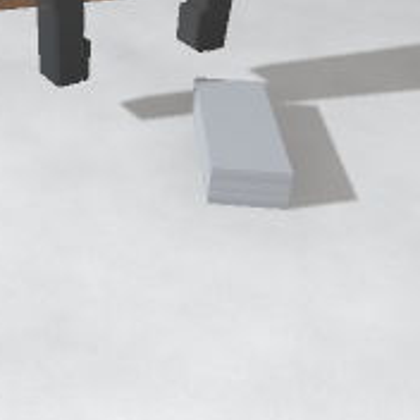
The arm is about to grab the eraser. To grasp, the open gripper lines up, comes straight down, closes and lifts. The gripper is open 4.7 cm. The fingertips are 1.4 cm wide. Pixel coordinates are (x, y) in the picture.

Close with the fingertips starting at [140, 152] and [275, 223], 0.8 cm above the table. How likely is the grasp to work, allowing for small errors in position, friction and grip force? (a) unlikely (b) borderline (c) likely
a
